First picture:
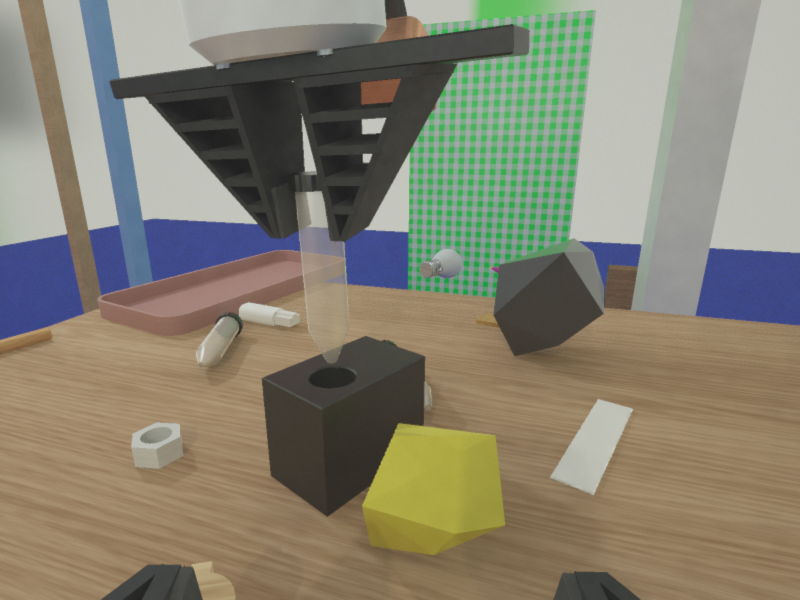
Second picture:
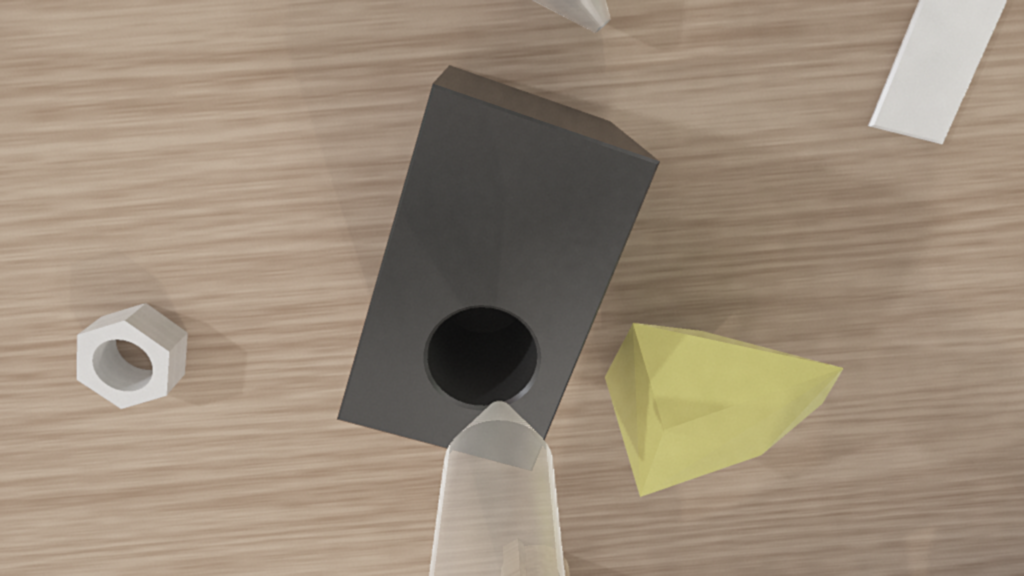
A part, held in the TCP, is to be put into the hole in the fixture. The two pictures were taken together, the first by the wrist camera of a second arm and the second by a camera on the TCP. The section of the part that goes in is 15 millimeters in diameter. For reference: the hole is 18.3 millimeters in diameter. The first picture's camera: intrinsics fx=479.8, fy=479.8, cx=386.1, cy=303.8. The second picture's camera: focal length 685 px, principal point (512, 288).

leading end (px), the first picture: (331, 361)
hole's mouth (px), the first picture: (332, 376)
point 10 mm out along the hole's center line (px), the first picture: (331, 352)
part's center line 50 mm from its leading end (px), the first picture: (321, 227)
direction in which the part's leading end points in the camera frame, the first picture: [0.04, 0.94, 0.33]
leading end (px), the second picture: (499, 411)
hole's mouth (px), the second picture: (482, 359)
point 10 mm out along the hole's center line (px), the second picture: (481, 389)
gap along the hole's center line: 8.9 mm
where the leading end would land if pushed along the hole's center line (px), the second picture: (498, 383)
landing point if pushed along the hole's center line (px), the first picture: (332, 382)
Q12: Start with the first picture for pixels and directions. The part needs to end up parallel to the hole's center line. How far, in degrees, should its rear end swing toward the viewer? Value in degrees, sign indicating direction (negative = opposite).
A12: -1
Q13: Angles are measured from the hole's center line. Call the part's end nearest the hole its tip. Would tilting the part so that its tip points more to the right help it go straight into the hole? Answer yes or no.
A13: no
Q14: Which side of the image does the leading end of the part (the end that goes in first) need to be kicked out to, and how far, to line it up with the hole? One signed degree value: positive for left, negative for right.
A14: 2°
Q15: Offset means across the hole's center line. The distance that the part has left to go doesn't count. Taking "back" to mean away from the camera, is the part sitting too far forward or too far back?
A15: too far forward
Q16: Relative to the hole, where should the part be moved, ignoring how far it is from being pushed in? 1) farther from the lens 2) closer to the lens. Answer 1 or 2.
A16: 1
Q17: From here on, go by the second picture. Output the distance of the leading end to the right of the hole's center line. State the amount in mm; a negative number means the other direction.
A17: 2.7
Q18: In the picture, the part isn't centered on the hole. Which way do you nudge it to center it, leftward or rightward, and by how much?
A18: Leftward, 2.7 mm
